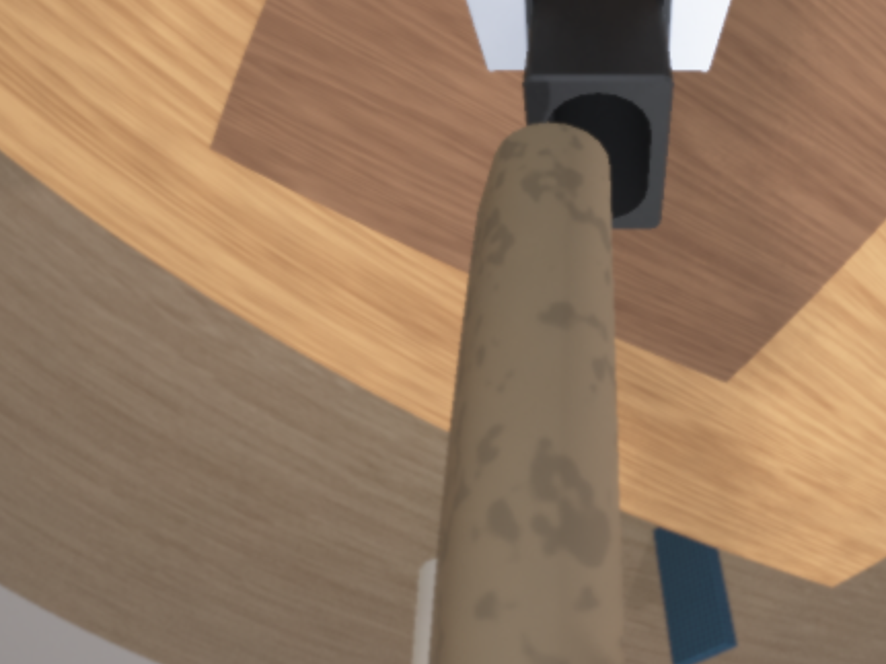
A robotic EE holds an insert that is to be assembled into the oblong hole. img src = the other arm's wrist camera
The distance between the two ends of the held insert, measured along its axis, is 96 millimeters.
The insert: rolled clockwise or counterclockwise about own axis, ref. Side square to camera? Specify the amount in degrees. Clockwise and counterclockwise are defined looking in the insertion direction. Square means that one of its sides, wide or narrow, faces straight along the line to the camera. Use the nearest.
Clockwise, 12 degrees
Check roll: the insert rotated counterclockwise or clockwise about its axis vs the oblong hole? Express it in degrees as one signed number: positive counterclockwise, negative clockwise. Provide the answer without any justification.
-18
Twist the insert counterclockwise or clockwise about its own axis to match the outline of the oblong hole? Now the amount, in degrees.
Counterclockwise, 18 degrees
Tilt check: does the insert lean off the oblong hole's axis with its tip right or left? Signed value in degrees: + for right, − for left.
-1
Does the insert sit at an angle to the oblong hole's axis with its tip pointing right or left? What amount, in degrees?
Left, 1 degree
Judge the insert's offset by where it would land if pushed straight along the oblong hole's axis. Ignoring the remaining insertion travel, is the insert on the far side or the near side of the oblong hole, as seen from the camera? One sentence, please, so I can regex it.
It is on the near side.
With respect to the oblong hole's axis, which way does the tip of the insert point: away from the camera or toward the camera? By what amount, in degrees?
Away, 1 degree
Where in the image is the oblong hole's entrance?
x=598, y=162
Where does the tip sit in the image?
x=540, y=195
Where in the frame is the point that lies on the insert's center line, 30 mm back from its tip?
x=523, y=501
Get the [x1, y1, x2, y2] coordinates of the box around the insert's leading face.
[477, 123, 608, 255]
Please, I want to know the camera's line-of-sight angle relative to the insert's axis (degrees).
46 degrees
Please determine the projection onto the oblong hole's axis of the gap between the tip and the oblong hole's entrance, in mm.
7.7 mm
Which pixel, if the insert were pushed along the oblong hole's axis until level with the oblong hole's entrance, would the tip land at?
x=544, y=140
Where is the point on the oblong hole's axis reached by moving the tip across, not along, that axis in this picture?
x=598, y=216
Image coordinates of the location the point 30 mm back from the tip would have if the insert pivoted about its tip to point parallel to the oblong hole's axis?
x=520, y=503
